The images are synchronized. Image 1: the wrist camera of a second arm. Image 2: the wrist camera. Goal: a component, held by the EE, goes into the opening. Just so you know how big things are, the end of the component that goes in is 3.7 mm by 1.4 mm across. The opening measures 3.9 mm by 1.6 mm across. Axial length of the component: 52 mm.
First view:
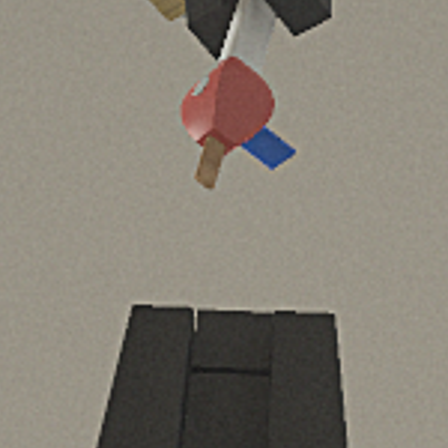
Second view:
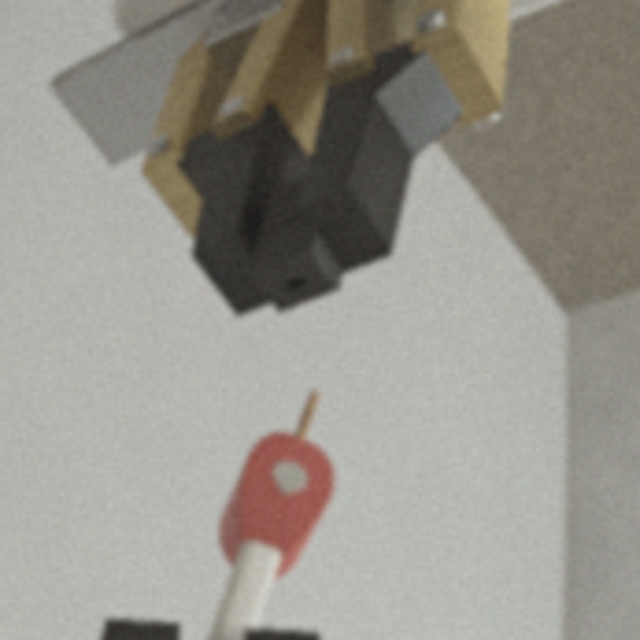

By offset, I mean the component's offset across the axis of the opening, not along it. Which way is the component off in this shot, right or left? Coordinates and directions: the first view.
It's off to the left.
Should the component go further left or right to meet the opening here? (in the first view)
right
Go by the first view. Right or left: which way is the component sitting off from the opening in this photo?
left
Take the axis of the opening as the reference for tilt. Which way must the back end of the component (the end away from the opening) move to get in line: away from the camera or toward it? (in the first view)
Away from the camera
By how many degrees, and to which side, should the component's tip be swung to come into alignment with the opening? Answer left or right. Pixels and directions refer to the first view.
7 degrees, right
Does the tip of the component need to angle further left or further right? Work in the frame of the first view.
Further right
